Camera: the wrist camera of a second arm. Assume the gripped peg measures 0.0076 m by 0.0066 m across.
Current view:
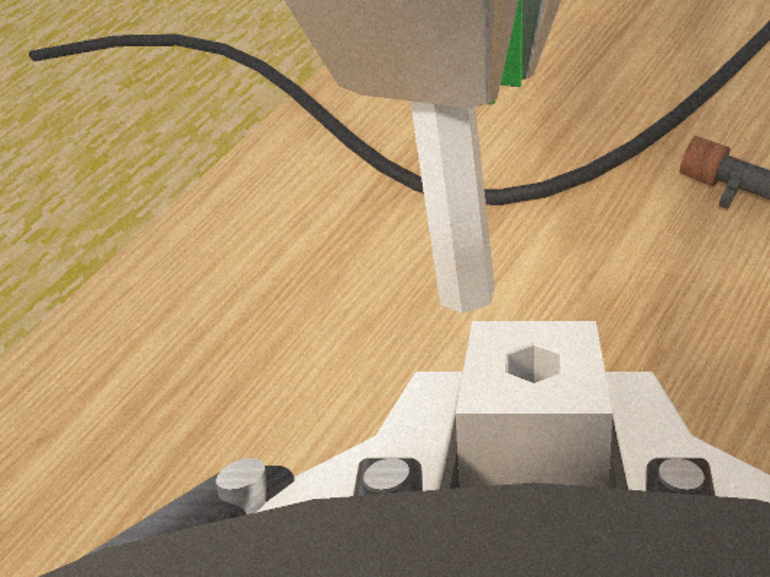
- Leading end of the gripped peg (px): [468, 296]
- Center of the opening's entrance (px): [534, 361]
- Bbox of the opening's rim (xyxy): [507, 344, 560, 380]
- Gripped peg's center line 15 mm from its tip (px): [454, 192]
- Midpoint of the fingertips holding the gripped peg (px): [440, 87]
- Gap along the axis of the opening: 7.2 mm
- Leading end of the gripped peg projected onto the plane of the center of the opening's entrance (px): [470, 343]
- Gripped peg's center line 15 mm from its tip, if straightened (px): [463, 190]
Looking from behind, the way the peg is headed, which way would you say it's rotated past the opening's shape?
Clockwise.
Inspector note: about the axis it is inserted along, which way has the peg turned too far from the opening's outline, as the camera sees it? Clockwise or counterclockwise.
clockwise
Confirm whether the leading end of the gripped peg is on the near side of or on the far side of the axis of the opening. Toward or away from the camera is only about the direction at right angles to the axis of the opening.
Far side
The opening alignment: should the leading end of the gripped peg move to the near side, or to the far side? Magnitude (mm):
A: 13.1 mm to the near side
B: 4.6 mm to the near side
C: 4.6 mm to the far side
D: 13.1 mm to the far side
B
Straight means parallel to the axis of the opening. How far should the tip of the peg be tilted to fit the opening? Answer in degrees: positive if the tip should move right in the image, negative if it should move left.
-4°
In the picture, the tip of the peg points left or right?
right
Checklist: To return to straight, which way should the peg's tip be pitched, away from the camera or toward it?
The tip should be pitched 2° toward the camera.
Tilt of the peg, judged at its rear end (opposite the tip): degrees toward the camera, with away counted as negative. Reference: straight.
2°
